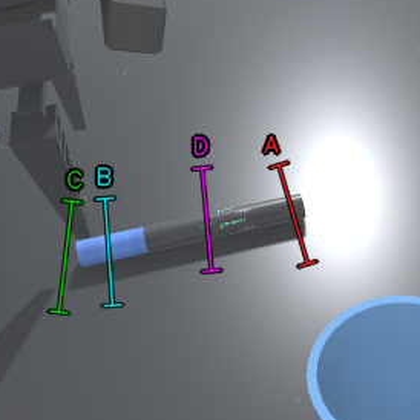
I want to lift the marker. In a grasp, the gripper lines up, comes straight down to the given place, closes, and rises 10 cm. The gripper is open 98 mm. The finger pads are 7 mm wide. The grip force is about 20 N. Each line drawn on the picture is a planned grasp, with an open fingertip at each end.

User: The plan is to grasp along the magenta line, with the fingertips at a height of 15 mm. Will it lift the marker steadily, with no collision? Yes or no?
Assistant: No
